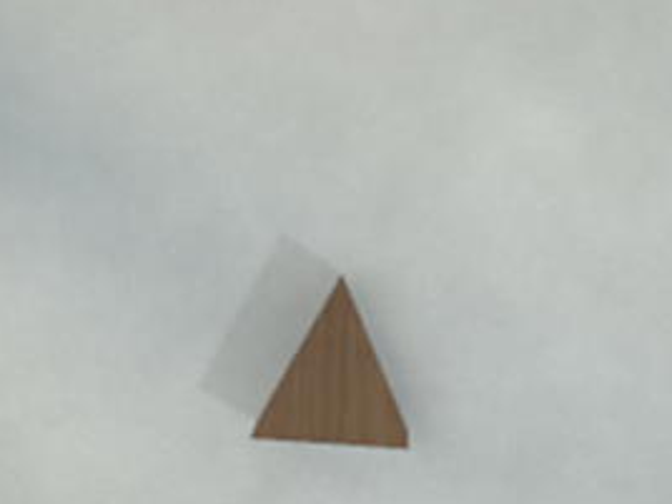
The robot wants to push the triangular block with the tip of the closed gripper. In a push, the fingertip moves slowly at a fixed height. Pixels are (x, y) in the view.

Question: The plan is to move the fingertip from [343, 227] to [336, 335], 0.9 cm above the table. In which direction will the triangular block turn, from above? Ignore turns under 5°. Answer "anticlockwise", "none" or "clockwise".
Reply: none
